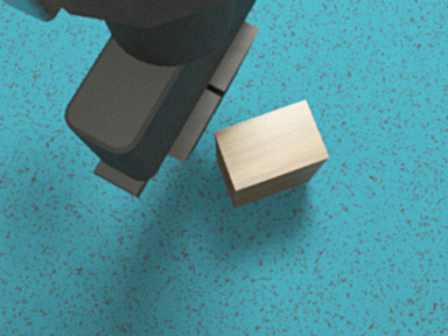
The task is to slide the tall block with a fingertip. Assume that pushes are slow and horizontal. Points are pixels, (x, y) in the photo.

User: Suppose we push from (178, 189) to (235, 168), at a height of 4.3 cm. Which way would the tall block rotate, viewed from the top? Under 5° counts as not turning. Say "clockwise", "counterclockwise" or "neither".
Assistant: neither

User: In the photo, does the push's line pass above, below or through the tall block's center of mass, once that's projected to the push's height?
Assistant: Through it

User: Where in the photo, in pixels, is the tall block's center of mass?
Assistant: (266, 159)

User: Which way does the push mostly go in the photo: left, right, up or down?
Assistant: right
